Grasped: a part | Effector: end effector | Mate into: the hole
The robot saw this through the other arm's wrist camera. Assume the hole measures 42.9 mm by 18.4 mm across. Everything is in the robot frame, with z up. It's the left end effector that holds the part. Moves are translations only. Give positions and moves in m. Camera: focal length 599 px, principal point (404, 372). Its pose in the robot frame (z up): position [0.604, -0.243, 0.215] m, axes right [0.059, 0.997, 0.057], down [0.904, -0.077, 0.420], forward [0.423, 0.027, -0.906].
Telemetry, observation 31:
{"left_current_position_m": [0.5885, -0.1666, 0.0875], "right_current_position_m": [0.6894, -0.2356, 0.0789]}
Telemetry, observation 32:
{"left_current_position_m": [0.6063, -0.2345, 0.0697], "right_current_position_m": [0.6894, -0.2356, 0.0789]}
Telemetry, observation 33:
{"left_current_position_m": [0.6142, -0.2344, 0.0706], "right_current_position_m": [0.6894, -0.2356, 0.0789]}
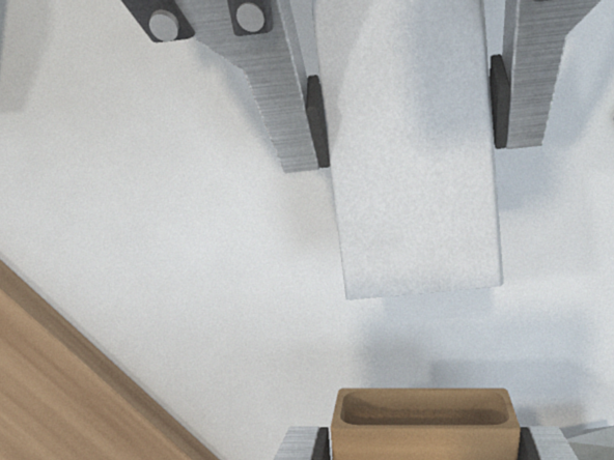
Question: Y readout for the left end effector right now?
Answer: -0.2344 m
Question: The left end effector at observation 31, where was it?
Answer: [0.5885, -0.1666, 0.0875]
